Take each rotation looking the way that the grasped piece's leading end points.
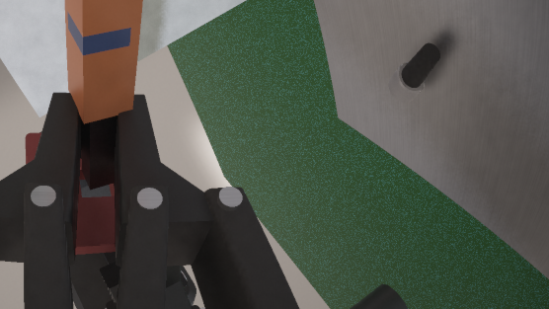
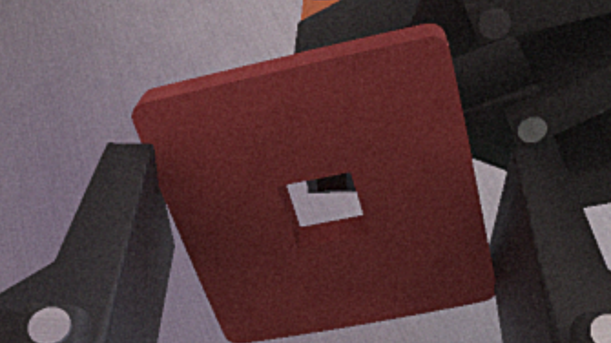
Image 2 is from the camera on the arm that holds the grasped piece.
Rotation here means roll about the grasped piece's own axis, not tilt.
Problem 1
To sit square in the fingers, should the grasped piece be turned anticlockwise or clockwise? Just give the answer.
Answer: Clockwise

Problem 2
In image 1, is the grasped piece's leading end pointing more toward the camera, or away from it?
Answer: Toward
